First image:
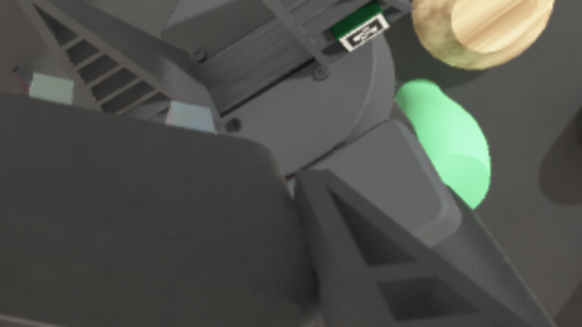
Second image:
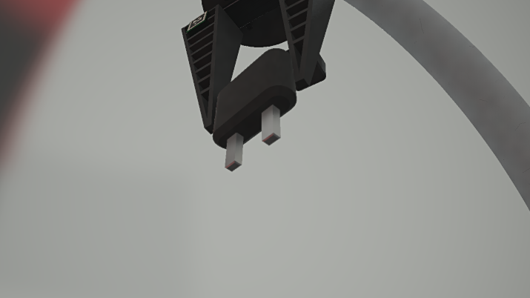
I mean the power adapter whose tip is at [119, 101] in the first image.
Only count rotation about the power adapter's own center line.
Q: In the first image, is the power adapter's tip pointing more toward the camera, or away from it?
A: Away
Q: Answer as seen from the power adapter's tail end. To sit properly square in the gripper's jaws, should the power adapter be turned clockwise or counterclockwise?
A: Counterclockwise
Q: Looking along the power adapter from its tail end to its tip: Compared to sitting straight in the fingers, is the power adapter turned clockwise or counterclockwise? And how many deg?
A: Clockwise, 13°
